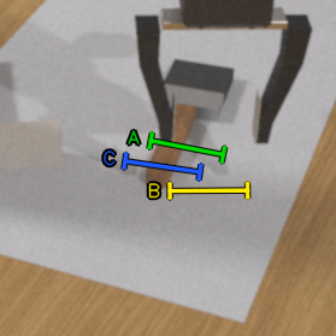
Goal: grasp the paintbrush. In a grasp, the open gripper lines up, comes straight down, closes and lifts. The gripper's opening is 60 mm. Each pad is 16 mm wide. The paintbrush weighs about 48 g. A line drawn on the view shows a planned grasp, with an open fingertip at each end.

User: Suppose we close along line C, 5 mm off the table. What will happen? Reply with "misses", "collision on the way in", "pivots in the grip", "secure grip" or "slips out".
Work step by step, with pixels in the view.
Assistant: Open fingertips: (125, 161) and (199, 172)
Way in: clear.
The fingers overlap it by 7 mm from their tips.
Width at the pads: 18 mm
Once gripped, the pads press on it head-on.
Weight: about 48 g
Center of mass: (186, 108), 85 mm horizontally from the middle of where it's gripped
The pads can hold that.
Answer: secure grip
